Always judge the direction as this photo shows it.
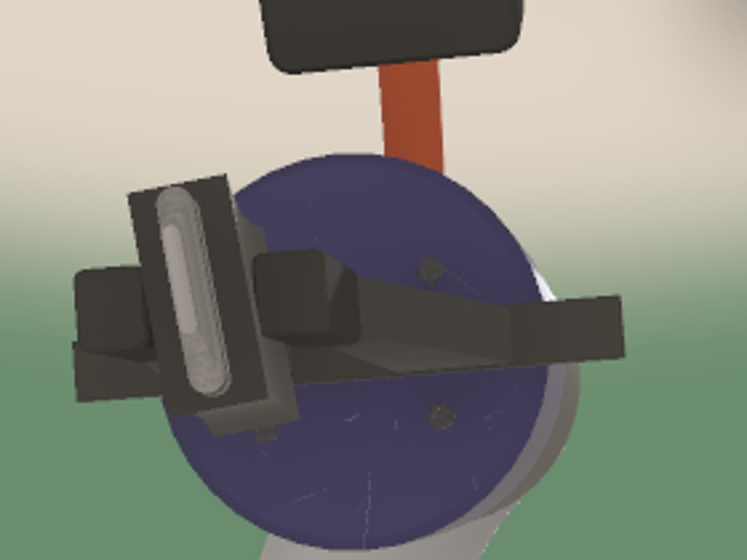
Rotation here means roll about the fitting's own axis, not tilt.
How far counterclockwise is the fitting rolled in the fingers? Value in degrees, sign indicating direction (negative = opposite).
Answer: 7
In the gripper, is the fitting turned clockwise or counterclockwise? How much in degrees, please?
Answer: 7° counterclockwise
